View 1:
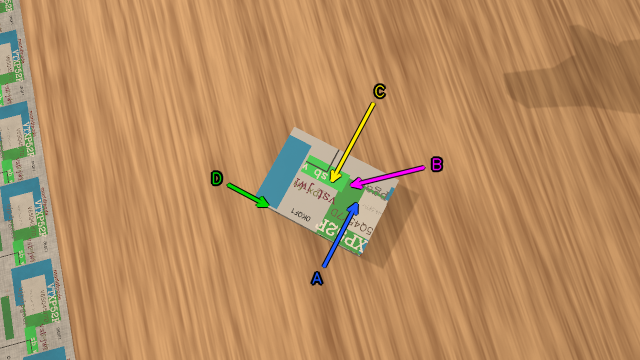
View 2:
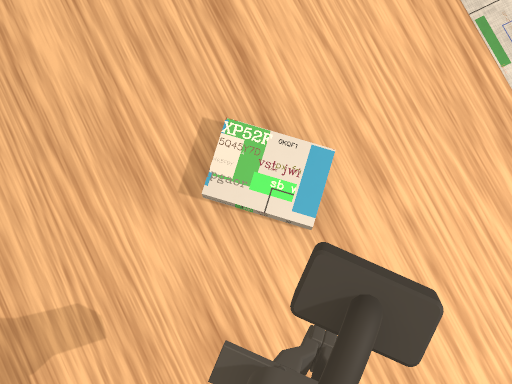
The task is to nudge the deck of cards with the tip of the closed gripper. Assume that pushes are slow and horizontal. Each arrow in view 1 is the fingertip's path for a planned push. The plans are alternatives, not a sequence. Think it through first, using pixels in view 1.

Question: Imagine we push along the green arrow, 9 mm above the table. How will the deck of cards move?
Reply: Center of mass: [326, 191]
Path: [228, 185] to [266, 205]
Looking along the push, its line passes 30 mm right of the center of mass.
Pushing on the right turns it counterclockwise.
Answer: It slides, and turns counterclockwise by about 10° (seen from above).

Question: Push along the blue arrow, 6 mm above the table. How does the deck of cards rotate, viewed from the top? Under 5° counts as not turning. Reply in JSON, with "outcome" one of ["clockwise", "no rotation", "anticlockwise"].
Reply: Center of mass: [326, 191]
Path: [324, 266] to [356, 204]
Looking along the push, its line passes 24 mm right of the center of mass.
Pushing on the right turns it counterclockwise.
Answer: {"outcome": "anticlockwise"}
